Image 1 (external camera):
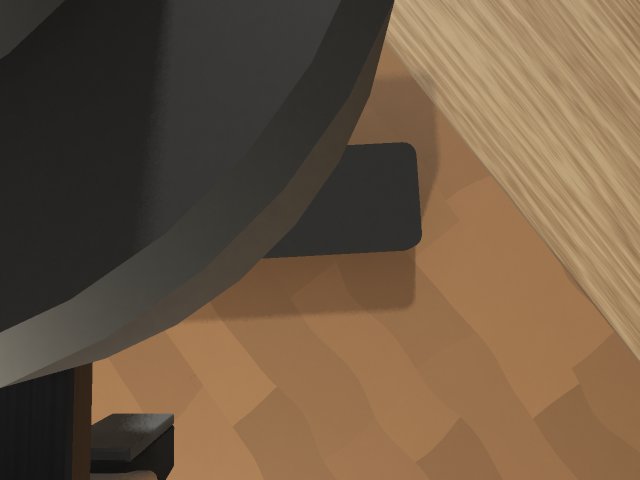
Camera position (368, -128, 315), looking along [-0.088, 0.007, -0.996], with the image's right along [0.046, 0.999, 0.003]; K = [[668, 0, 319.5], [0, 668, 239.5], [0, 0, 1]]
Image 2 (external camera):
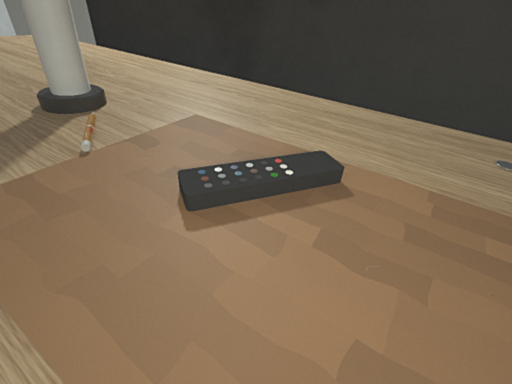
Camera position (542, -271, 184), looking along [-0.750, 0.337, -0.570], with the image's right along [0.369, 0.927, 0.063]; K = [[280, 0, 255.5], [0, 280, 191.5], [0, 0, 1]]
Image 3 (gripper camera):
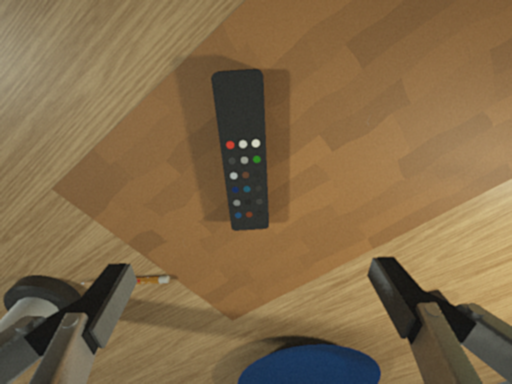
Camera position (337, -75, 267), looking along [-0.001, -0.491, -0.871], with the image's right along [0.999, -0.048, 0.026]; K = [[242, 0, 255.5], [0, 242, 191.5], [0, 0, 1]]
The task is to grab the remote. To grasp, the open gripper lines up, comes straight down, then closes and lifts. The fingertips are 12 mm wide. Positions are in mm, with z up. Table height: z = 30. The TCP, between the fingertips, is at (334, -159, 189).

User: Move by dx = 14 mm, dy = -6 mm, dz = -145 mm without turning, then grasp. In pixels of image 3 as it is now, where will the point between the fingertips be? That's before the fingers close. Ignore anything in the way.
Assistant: (265, 159)

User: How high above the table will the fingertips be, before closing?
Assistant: 14 mm

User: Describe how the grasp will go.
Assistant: It's held firmly, and lifts cleanly.
